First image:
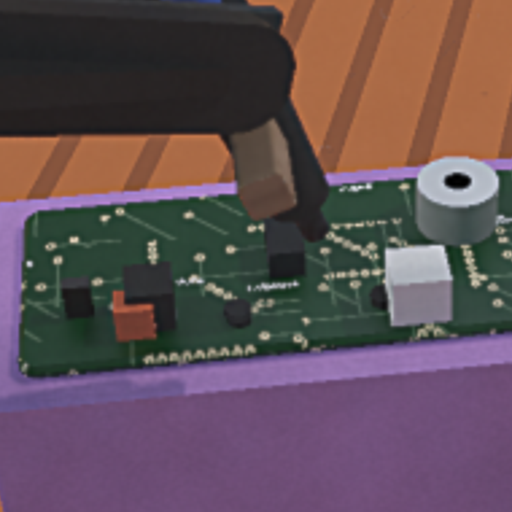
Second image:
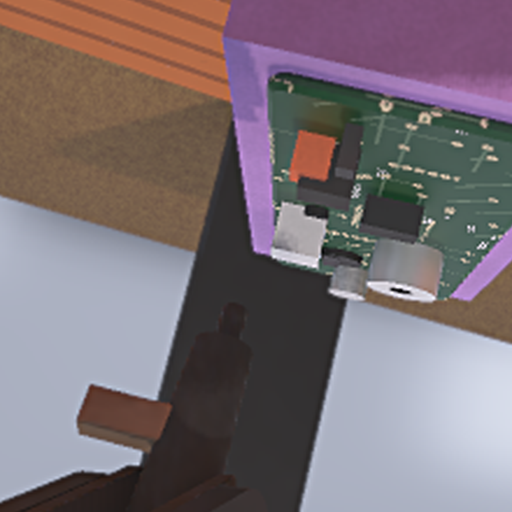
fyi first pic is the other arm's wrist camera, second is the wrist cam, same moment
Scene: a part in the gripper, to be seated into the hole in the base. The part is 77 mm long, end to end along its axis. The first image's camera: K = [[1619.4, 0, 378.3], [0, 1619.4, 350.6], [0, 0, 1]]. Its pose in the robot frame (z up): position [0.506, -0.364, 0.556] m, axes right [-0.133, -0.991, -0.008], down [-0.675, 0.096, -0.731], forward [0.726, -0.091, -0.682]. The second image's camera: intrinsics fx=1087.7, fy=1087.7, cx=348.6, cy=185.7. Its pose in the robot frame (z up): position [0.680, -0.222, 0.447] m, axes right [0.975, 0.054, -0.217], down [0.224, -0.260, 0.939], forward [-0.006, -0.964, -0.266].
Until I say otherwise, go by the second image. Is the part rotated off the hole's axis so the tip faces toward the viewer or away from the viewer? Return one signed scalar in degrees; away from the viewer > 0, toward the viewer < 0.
20

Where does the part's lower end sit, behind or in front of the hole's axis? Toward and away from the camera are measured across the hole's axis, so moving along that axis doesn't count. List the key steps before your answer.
The second image: tip at (236, 309), hole at (401, 291)
The first image: tip at (317, 232), hole at (457, 181)
Let g be the gap along the axis, d the offset away from the second image's camera, and s the offset to the right in the second image
s ≈ -23.9 mm
In the second image it looks 7.4 mm out along the axis: 0.98 g + 0.18 d + 0.01 s = 7.4
In the first image it looks -17.7 mm across the axis (right is positive): 0.98 d - 0.18 s = -17.7
Solving: g = 11.9 mm, d = -22.5 mm
Final answer: In front
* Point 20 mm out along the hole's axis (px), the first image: (461, 63)
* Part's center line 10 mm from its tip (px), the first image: (286, 176)
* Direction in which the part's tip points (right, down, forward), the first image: [0.34, 0.63, 0.69]
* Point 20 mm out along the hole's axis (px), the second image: (375, 412)
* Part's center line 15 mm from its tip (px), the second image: (205, 404)
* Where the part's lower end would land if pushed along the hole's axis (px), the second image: (256, 228)
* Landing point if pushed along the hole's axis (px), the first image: (320, 303)
